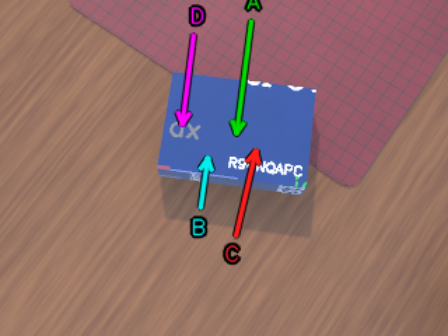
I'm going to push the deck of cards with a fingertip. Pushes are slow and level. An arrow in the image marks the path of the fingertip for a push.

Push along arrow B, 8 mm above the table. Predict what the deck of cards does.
It slides, and turns clockwise by about 10° (seen from above).
